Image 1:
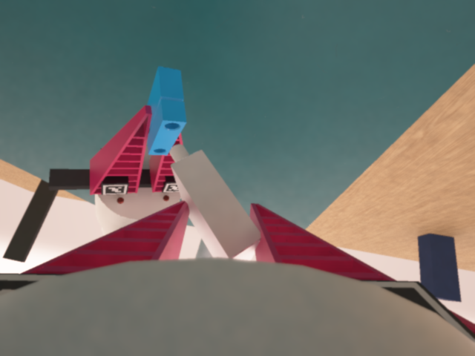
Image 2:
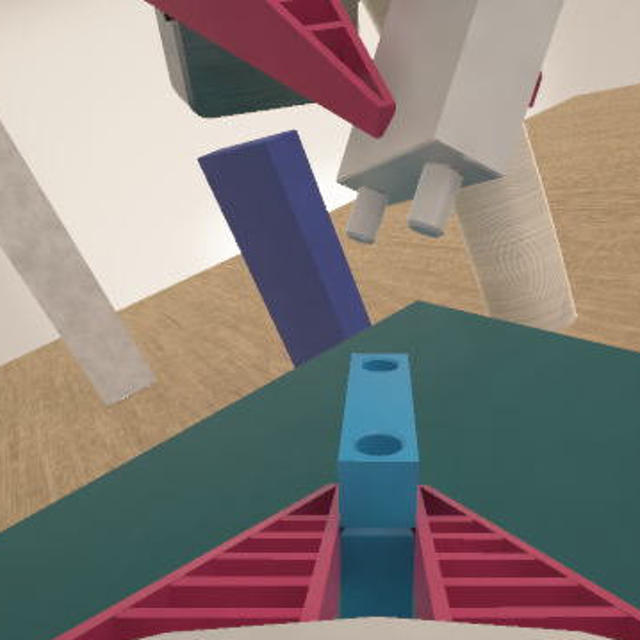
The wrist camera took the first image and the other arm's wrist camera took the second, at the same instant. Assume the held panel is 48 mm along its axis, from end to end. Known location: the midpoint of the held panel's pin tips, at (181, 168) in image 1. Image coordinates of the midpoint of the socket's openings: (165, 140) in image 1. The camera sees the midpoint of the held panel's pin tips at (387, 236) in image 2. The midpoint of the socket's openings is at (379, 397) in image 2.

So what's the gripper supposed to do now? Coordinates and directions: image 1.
Swing the held panel's tail end 22° left and 15° away from the camera, pivoting on its leading end. Turn it 19° clockwise, as seen from its tail end. Move the held panel 6.2 mm left and 18.2 mm away from the camera. Then guide it straight in.
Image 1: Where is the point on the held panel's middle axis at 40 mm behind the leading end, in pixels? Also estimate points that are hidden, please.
(229, 244)
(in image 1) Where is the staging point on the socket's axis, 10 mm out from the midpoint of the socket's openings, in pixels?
(166, 157)
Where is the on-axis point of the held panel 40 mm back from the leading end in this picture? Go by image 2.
(461, 6)
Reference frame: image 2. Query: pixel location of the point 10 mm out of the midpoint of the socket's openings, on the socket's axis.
(380, 340)
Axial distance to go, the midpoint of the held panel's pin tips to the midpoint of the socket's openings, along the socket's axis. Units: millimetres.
22.5 mm
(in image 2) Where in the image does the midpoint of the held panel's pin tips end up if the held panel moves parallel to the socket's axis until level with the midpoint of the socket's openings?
(385, 356)
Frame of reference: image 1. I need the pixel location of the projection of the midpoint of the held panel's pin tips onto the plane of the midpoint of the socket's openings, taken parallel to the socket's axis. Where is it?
(176, 123)
